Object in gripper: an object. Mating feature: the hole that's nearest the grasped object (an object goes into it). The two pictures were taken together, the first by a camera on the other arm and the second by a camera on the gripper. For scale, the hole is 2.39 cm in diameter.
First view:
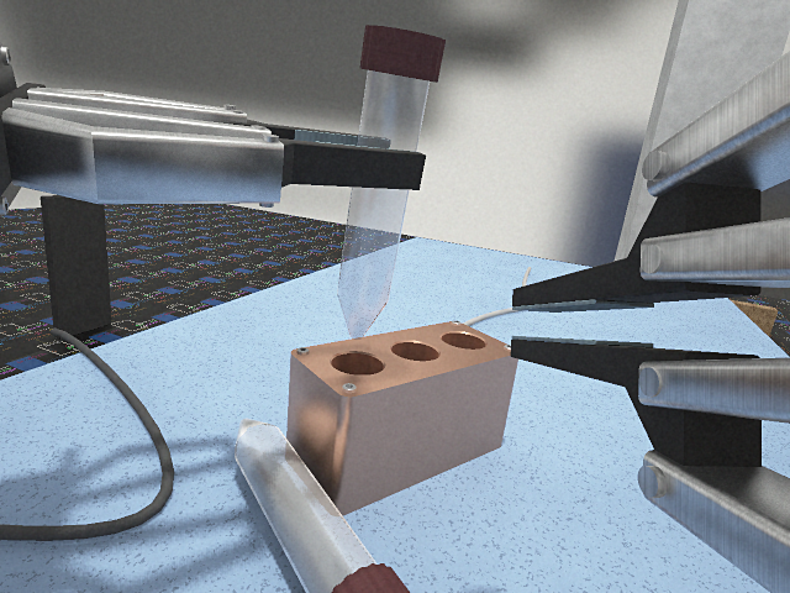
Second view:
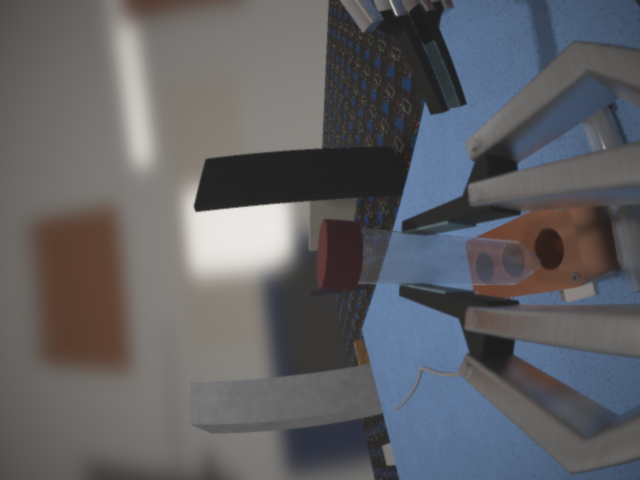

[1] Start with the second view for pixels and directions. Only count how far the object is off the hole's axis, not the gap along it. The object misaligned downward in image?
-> Yes
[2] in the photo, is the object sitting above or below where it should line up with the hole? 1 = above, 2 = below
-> 2
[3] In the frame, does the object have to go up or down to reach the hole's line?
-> It has to go up in the frame.
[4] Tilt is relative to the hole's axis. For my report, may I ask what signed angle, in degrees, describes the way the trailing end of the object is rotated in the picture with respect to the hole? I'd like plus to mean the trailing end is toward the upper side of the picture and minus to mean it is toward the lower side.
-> +9°
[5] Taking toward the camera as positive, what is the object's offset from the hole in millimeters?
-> -2.3 mm
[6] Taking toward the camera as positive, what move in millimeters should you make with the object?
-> 2.3 mm
